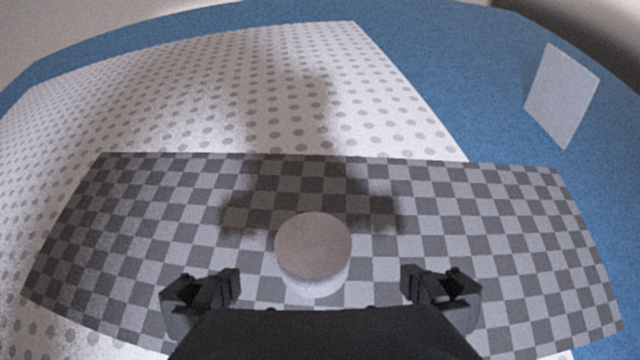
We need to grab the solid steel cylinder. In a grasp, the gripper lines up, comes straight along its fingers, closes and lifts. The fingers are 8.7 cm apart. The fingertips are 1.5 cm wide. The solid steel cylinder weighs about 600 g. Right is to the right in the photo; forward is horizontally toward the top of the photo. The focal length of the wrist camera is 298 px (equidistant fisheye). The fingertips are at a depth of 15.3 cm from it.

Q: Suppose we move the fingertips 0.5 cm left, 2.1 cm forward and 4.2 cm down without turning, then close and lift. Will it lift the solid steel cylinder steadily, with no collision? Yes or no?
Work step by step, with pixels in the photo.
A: Open fingertips: (251, 278) and (375, 276)
Their height above the table: 1.6 cm
Way in: clear.
The fingers overlap it by 1.8 cm from their tips.
They meet a corner or a slope.
That's too steep for friction to hold.
Answer: No

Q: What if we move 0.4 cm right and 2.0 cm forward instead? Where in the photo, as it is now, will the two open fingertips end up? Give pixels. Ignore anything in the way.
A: (251, 250) and (400, 246)

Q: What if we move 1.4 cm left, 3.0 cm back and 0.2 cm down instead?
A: (210, 330) and (379, 331)
